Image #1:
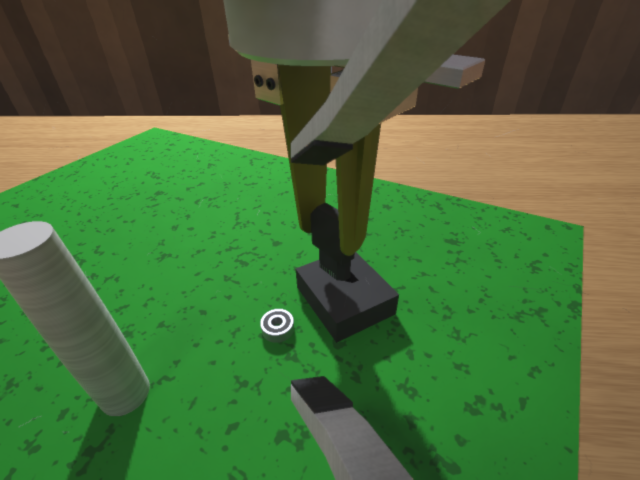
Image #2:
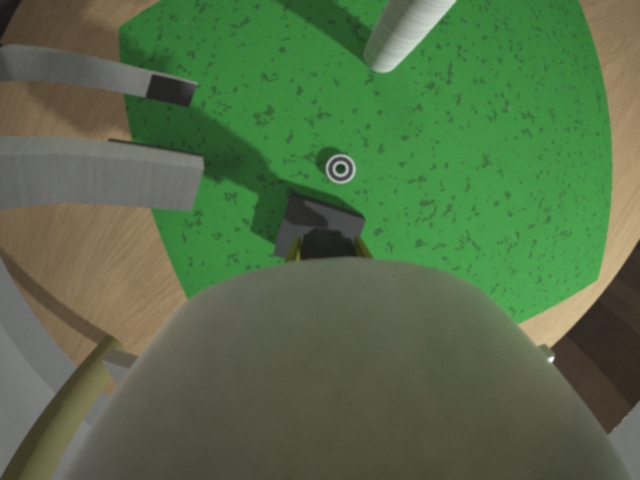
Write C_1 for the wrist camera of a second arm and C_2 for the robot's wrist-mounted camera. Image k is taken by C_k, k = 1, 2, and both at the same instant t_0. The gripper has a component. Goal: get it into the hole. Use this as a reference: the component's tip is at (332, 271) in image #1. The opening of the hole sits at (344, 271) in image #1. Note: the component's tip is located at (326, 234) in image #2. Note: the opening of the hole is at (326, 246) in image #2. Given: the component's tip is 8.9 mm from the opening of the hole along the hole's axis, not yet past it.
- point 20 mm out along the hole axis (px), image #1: (344, 247)
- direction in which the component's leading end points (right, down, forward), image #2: [0.00, -0.32, 0.95]
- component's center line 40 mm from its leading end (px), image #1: (332, 217)
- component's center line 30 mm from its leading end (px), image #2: (327, 253)
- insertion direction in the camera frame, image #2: [0.00, -0.32, 0.95]

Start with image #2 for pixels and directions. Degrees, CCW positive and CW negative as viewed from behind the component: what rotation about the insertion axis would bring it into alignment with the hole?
-12°

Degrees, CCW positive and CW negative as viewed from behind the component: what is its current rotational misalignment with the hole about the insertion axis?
12°
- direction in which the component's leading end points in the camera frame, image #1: [0.04, 0.78, 0.63]
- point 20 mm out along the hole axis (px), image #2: (327, 258)

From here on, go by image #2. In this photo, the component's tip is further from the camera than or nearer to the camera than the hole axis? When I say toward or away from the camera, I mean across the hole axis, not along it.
nearer
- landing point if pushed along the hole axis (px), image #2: (326, 230)
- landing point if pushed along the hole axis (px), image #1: (332, 281)

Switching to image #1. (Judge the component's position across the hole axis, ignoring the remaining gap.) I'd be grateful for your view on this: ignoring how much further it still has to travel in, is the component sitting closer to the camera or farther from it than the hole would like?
closer

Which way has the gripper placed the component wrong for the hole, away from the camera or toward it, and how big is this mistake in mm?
Toward the camera, 9.1 mm.
